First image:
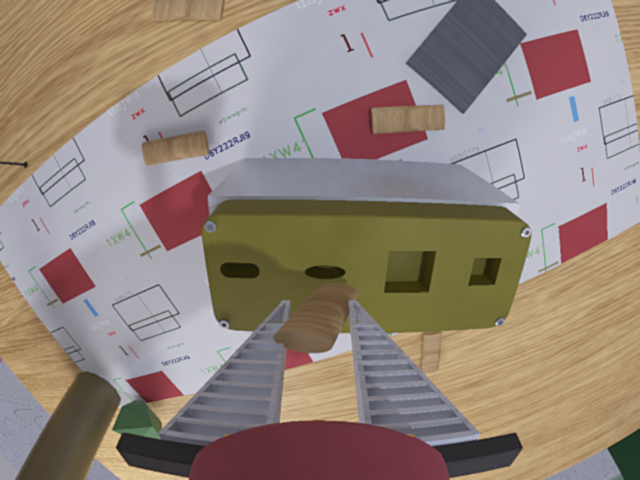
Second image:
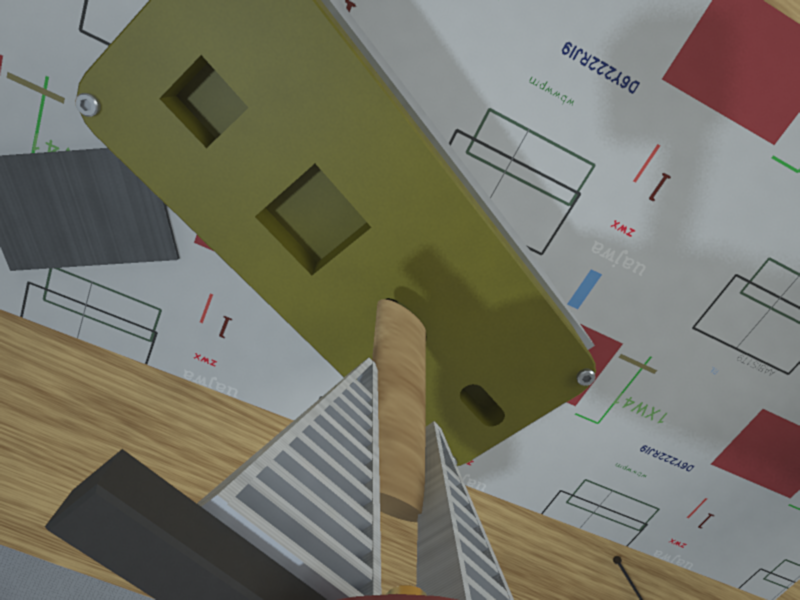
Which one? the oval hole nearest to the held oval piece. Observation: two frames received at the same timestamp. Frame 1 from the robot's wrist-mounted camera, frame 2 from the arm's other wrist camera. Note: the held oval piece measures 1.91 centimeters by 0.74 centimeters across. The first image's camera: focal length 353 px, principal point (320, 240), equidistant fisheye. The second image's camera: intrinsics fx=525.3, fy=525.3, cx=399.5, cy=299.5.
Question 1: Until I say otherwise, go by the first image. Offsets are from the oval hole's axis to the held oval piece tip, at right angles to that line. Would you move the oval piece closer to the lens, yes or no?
Yes
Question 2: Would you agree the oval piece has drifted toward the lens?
No
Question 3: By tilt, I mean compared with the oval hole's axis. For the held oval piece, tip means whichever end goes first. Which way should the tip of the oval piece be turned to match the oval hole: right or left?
Left
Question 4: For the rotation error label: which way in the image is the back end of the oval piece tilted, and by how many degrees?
Left, 13°
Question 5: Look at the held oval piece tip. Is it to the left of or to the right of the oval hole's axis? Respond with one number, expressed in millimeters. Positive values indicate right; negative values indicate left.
+5
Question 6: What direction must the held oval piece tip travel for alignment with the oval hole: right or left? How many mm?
5 mm left
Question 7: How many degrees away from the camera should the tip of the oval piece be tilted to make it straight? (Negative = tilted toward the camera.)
-16°
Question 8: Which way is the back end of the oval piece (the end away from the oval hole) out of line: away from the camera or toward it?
Toward it
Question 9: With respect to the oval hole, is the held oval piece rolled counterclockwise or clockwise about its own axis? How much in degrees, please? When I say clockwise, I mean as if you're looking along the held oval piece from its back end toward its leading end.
1° counterclockwise
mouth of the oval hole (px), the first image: (325, 272)
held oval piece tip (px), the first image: (337, 290)
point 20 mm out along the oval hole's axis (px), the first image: (325, 296)
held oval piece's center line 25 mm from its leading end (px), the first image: (324, 310)
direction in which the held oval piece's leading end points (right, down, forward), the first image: [0.25, -0.16, 0.96]
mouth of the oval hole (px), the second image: (404, 321)
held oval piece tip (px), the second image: (402, 318)
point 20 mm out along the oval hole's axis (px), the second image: (405, 355)
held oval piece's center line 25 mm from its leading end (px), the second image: (398, 393)
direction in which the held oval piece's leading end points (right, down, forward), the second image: [0.04, -0.71, 0.70]
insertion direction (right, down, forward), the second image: [0.00, -0.42, 0.91]
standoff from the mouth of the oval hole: 11 mm
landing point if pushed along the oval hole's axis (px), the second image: (402, 302)
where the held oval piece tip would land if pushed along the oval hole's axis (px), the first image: (336, 278)
